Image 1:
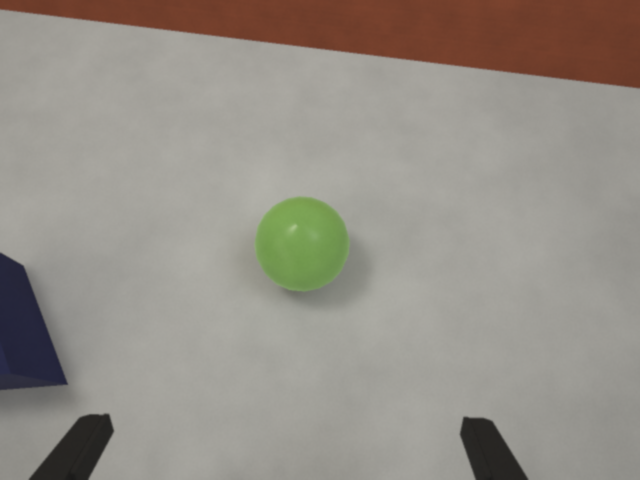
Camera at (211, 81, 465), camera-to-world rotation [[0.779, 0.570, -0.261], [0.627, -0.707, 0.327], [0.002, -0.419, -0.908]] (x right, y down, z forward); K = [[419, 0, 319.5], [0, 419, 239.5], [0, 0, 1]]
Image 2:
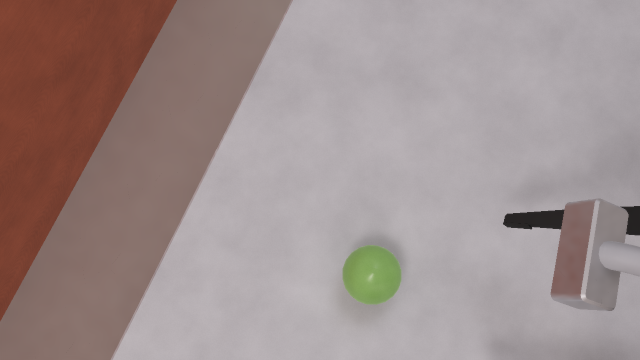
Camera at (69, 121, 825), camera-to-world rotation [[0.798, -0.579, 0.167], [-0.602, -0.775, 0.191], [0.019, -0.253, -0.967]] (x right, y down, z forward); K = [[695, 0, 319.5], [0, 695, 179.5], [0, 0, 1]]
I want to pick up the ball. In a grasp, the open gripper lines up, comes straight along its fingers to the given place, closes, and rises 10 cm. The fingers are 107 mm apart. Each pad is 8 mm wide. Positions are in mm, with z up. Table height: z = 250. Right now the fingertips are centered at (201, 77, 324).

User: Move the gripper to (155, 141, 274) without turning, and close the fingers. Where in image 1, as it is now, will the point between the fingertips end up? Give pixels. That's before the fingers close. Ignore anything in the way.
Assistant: (306, 251)

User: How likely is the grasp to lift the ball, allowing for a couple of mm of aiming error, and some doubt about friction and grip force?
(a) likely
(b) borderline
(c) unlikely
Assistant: a
